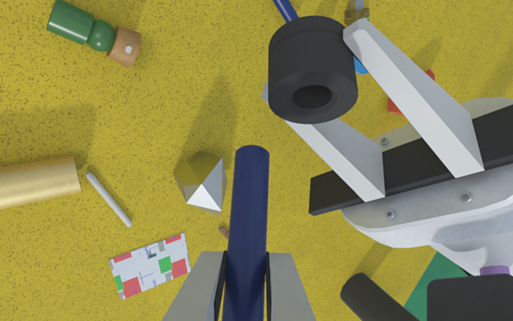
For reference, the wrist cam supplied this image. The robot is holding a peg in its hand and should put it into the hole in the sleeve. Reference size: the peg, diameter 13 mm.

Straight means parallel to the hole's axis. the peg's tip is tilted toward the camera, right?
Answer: yes
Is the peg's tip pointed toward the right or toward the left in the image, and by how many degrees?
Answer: Toward the right, 2°
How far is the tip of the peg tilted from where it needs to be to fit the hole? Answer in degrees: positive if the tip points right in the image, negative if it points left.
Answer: +2°
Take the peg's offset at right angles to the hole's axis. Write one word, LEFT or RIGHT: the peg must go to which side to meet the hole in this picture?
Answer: RIGHT
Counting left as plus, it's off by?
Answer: 21.4 mm
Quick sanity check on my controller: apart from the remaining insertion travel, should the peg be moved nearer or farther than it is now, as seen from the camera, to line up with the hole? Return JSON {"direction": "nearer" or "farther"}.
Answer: {"direction": "nearer"}
